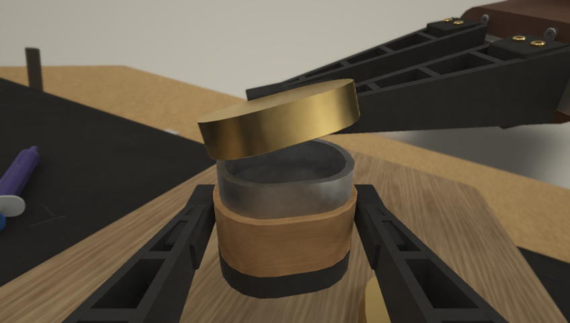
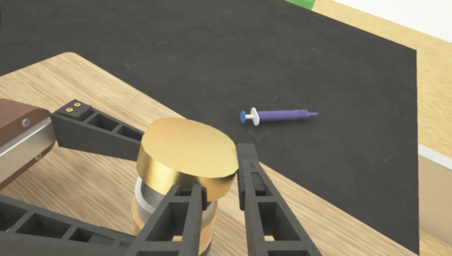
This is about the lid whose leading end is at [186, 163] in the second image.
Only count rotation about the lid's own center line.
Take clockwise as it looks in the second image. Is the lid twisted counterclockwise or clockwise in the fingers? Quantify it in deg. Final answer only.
3.5° counterclockwise
